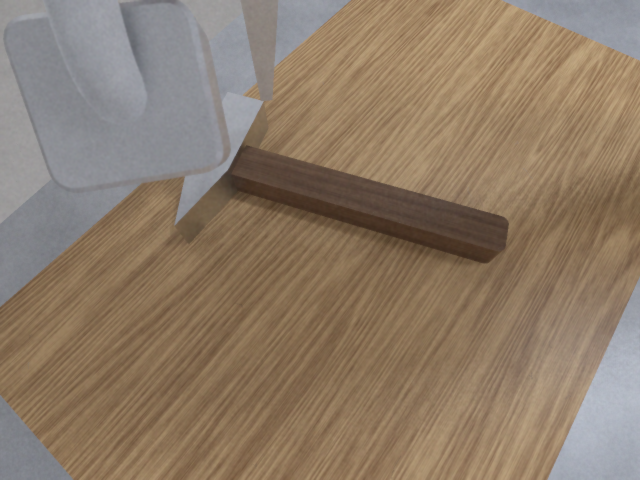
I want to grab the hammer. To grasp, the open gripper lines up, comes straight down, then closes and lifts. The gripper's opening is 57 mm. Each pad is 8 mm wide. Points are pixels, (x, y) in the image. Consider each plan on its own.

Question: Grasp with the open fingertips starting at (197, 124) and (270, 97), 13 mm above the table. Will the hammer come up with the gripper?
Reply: No.

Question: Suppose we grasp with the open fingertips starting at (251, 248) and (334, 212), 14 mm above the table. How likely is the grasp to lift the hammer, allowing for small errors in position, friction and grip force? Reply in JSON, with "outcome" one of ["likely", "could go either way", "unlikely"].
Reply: {"outcome": "unlikely"}
